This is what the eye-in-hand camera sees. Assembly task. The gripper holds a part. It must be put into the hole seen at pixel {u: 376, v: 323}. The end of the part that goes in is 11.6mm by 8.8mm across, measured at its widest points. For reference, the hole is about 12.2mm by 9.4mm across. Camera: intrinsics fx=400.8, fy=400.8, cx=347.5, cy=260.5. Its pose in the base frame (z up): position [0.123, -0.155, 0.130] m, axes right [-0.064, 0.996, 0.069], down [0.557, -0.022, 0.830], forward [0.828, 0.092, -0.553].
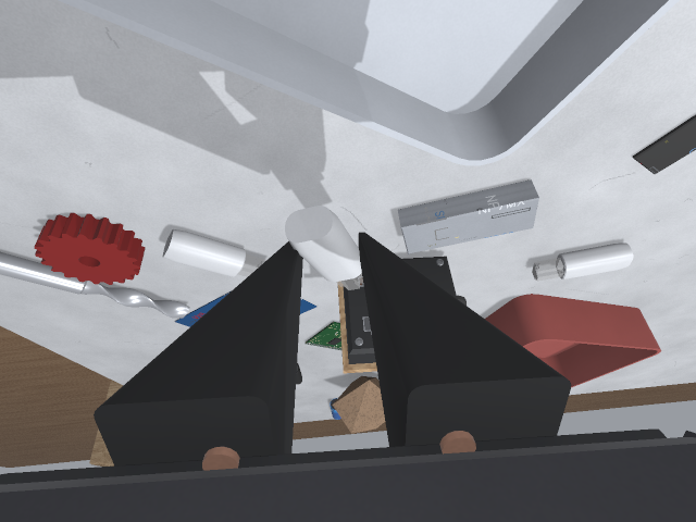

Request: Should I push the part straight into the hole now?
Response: No. Swing the part's back end 15.2° right and 13.6° away from the camera, pivoting on its leading end. Move the part 13 mm right. Then guide it straight in.
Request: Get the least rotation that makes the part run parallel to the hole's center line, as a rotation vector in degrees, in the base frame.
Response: [1, -10, -17]
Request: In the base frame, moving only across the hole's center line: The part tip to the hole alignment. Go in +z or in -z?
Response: +z
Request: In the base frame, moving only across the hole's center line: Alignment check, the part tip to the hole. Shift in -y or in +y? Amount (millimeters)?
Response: +y, 12 mm
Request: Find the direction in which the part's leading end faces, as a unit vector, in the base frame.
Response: [0.92, 0.35, -0.18]
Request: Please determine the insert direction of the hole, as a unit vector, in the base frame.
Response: [1.00, 0.06, 0.00]
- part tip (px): (353, 277)
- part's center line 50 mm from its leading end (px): (310, 227)
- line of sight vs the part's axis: 24.6°
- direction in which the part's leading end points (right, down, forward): [0.28, 0.36, 0.89]
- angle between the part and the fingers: 51.7°
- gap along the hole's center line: 43 mm
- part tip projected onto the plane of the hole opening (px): (351, 320)
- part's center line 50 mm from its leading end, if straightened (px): (355, 197)
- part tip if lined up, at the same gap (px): (382, 280)
